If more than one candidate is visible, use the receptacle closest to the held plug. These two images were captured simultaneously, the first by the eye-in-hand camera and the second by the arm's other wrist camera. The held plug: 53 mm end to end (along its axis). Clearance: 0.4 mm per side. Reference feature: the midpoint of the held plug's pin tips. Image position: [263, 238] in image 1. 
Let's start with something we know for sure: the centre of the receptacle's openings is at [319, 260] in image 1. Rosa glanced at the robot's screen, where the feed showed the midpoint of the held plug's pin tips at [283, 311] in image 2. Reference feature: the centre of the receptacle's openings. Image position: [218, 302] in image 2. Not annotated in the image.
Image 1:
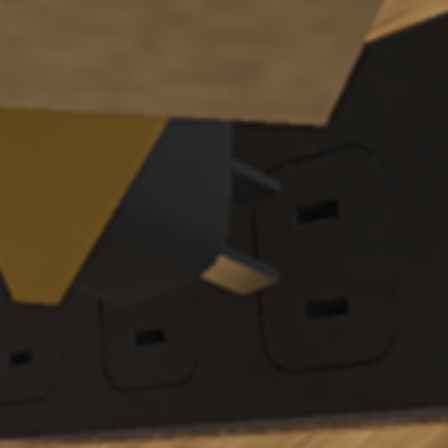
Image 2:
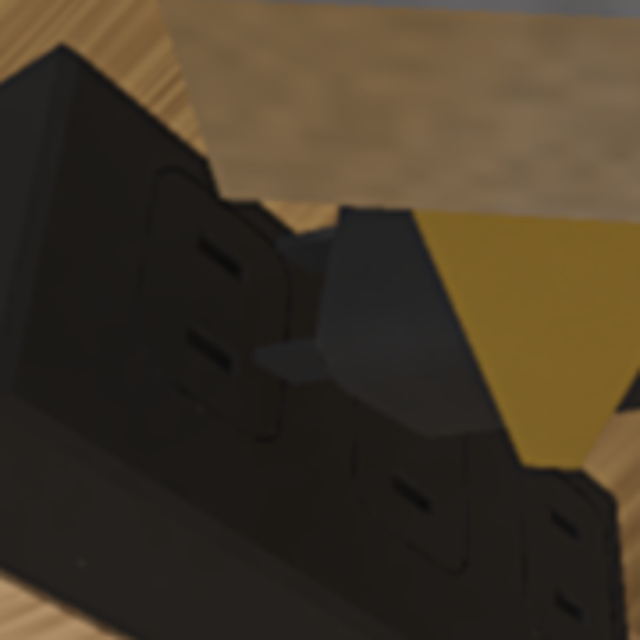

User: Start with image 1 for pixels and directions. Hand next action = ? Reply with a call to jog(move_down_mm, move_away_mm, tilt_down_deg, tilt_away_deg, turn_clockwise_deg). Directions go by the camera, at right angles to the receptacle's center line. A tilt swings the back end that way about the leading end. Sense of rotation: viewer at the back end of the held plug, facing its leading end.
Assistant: jog(2.0, -3.3, 15, -5, 7)
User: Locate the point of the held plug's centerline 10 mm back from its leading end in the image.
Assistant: [206, 212]
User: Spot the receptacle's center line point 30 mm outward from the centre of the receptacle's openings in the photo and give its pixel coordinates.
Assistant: [141, 241]
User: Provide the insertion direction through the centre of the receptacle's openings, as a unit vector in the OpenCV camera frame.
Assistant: [0.85, 0.10, 0.51]
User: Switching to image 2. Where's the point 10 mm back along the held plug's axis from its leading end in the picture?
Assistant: [355, 296]
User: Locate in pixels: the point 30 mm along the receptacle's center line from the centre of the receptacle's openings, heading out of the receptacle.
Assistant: [446, 187]
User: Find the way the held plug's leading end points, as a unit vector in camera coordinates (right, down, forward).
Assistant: [-0.79, 0.14, 0.60]
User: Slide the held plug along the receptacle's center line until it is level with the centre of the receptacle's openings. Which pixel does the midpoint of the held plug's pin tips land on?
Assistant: [233, 335]
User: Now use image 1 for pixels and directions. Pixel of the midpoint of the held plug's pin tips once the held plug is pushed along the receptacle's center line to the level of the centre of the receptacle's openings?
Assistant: [301, 243]
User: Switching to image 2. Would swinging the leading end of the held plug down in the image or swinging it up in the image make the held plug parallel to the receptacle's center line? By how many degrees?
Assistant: 11 deg down
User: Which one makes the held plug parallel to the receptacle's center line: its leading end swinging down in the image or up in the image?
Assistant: down
